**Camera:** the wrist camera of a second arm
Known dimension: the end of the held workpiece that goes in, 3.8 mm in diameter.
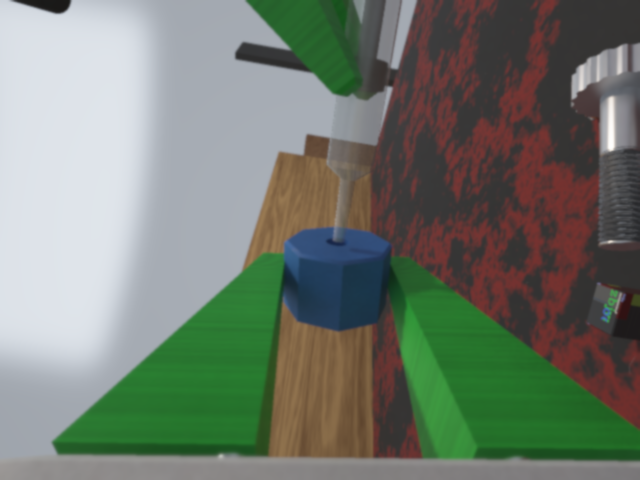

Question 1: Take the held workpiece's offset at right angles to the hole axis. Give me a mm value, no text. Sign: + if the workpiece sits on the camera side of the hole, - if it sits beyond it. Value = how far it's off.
4.7

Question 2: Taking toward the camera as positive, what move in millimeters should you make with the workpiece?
-4.7 mm

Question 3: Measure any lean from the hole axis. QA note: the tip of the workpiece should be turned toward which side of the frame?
Right

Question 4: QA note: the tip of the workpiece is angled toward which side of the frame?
Left

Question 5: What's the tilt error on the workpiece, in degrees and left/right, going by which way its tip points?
5° left

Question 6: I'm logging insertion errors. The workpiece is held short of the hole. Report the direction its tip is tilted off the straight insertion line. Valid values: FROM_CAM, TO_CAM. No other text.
TO_CAM

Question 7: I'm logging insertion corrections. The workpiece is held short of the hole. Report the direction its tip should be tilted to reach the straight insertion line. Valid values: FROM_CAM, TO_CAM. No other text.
FROM_CAM
